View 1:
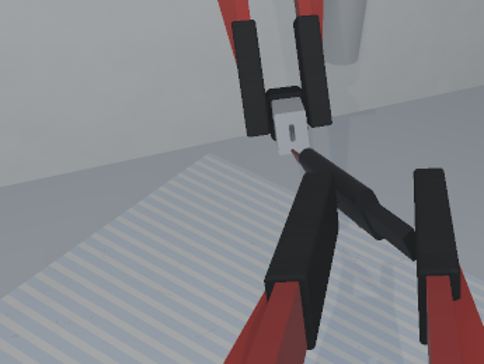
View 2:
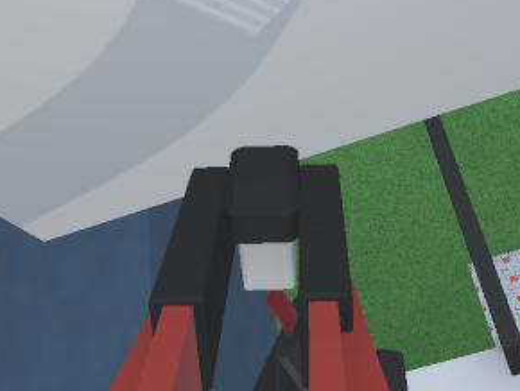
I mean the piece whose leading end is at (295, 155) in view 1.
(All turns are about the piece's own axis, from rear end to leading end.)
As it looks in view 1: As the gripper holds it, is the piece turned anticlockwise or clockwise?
anticlockwise

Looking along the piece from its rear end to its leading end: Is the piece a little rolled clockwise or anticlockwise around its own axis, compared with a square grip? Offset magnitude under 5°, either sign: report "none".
anticlockwise
